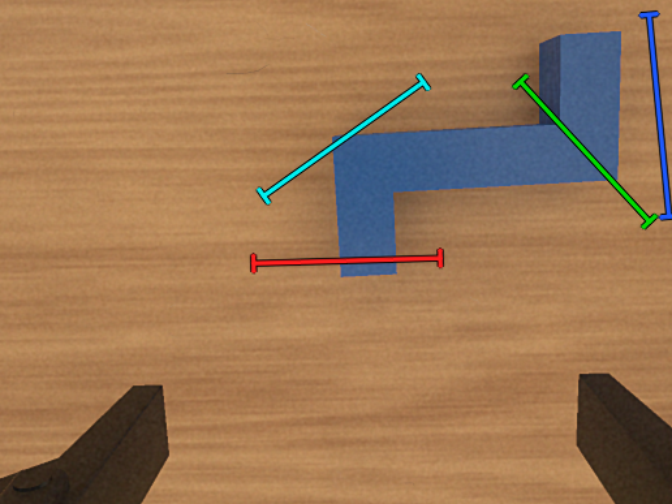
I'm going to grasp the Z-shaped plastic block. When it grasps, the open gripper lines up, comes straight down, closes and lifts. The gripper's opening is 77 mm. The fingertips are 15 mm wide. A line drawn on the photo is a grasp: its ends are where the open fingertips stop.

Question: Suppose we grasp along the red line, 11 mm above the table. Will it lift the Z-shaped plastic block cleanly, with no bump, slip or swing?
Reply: Yes.
